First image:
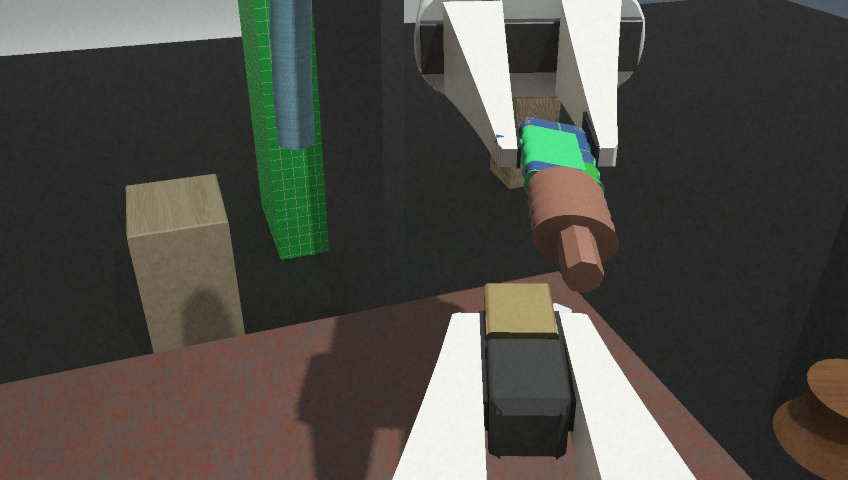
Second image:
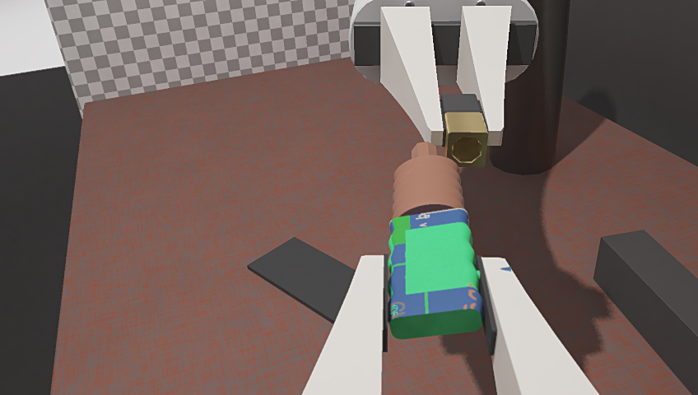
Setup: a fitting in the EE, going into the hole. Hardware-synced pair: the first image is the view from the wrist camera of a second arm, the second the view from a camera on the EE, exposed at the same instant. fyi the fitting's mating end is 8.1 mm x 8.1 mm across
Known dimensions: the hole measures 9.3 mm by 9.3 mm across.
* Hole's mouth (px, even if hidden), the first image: [515, 310]
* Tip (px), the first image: [583, 277]
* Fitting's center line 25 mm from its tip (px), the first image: [570, 219]
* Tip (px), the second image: [424, 152]
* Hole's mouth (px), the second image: [466, 149]
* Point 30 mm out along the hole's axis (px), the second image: [477, 196]
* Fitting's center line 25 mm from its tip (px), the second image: [427, 191]
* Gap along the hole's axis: 8 mm
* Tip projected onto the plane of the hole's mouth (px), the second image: [423, 141]
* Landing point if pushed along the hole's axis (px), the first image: [589, 298]

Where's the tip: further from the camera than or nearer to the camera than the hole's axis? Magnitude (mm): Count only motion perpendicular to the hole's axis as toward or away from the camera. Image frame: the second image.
6 mm nearer

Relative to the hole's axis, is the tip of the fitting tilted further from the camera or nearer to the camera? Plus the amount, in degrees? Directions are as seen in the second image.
1 deg further

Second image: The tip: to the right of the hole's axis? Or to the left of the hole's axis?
Left

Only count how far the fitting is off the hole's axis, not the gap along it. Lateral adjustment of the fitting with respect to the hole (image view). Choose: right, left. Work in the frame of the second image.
Right

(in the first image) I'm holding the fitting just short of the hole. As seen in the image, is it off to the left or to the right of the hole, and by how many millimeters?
To the right, 15 mm

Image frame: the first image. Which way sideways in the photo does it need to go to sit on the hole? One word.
left
